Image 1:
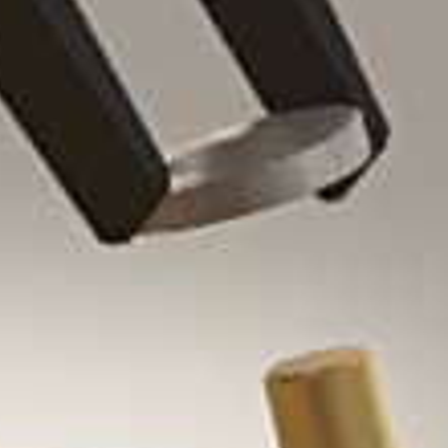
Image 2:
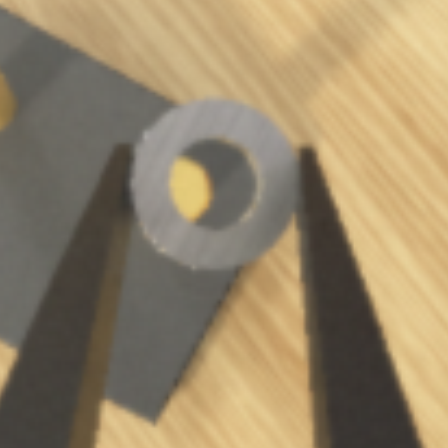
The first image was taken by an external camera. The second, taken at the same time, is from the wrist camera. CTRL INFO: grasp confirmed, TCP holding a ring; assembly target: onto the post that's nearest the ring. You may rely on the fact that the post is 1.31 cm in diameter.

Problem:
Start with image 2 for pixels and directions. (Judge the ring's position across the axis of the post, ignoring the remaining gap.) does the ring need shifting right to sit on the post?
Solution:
no
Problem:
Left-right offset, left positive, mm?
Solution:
-4.4 mm
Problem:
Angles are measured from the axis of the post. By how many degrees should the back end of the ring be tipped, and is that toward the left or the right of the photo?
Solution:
4.2°, toward the left.
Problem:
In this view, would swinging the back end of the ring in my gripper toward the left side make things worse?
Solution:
No
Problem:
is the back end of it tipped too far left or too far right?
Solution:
right
